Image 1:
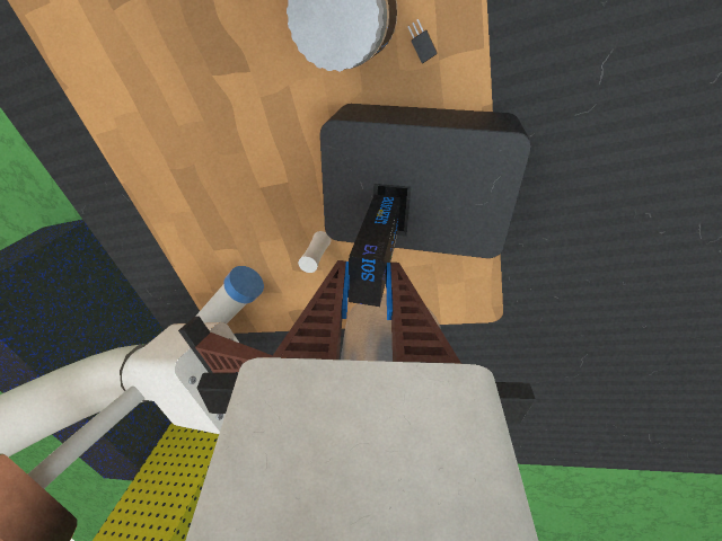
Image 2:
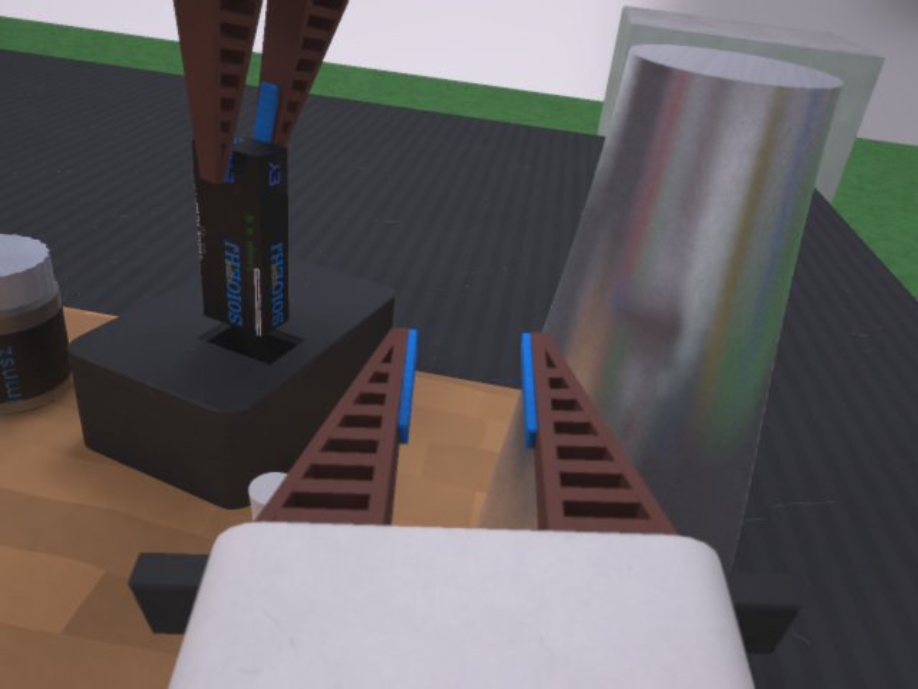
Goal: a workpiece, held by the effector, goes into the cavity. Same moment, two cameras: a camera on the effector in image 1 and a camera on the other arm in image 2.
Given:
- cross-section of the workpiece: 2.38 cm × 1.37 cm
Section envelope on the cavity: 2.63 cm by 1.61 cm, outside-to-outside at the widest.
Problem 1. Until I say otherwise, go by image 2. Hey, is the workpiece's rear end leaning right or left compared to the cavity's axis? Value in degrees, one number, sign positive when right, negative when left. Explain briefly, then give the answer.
Tip at (246, 318)
50 mm back along its center line: (241, 171)
If it were straight, that would be at (241, 171)
The difference has a component of 0.0 px right
At about 3.48 px/mm, that's 0.0 / 3.48 = 0.0 mm
Its rear end leans asin(0.0 / 50) = 0° that way
Answer: 0
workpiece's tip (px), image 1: (385, 216)
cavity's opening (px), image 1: (390, 210)
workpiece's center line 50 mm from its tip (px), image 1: (368, 270)
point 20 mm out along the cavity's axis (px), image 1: (385, 228)
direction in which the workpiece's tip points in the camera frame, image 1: [0.19, -0.57, 0.80]
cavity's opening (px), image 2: (251, 338)
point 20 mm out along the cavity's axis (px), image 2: (249, 285)
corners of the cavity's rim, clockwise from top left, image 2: (204, 337), (235, 318), (298, 340), (269, 360)
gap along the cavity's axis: 8.5 mm
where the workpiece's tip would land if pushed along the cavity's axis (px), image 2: (247, 340)
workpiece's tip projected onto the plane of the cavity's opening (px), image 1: (388, 209)
